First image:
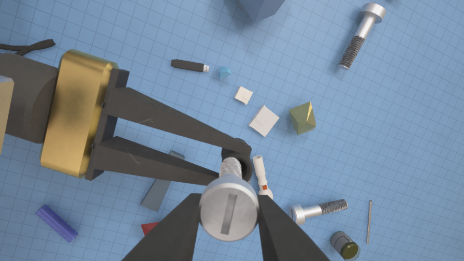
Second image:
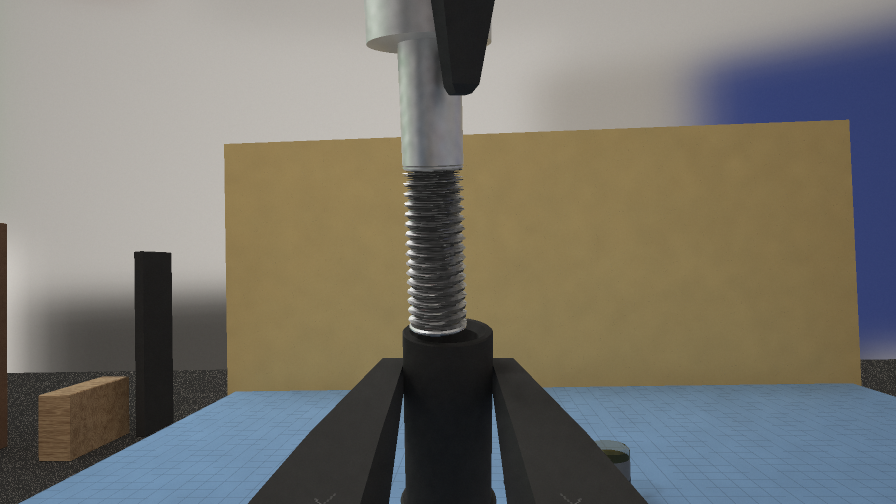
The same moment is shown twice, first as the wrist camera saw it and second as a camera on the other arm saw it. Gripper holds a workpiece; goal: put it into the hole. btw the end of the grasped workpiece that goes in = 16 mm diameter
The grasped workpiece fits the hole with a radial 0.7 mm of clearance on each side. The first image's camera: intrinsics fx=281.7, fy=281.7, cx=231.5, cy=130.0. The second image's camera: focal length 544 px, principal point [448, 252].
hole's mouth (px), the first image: [236, 170]
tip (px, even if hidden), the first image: [230, 166]
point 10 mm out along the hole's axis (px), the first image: [236, 175]
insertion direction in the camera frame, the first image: [0.00, -0.17, 0.99]
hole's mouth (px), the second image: [447, 330]
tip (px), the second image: [438, 327]
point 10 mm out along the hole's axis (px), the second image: [447, 295]
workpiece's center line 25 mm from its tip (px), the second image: [435, 235]
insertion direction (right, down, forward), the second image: [0.00, 0.98, 0.18]
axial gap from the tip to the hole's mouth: 2.8 mm
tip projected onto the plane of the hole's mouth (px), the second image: [438, 336]
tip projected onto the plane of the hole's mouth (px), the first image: [230, 165]

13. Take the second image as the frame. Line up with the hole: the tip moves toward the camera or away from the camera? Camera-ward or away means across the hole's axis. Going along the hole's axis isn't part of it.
away

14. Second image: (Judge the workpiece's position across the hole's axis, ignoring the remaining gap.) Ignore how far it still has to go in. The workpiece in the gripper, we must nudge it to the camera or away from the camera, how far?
Away from the camera, 5.7 mm.

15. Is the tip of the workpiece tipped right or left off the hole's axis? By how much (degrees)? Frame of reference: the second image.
1 degree right

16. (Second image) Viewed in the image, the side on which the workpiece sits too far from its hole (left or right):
Left

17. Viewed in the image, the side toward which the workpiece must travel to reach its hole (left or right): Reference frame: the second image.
Right
